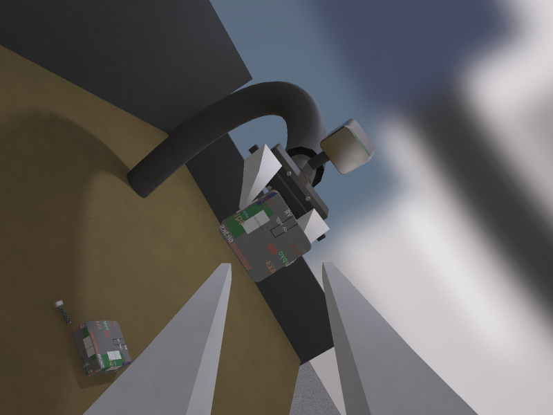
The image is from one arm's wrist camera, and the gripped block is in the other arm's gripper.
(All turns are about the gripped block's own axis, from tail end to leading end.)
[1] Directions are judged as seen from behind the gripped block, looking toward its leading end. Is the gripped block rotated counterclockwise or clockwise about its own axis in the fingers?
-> counterclockwise
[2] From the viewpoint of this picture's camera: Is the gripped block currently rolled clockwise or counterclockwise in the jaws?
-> clockwise
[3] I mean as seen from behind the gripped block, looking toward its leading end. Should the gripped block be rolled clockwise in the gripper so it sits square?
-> yes
